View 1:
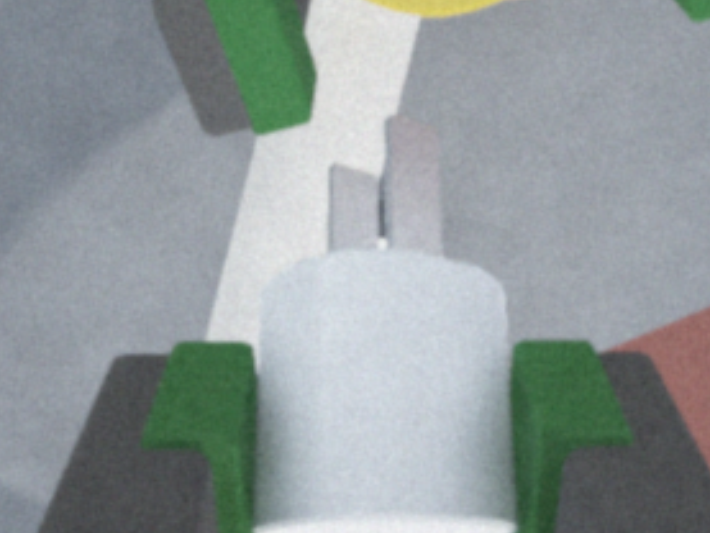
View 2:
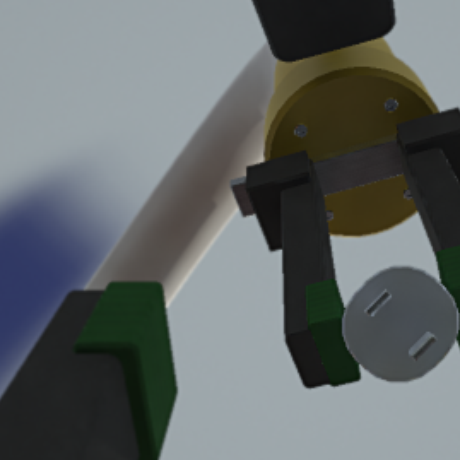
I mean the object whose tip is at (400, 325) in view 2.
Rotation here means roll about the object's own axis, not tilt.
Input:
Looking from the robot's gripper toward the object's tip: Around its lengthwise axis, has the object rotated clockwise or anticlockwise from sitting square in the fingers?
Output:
Clockwise
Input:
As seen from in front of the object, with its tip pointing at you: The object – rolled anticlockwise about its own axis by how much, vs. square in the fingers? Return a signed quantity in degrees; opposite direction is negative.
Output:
31
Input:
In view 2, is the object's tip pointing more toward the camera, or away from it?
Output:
Toward
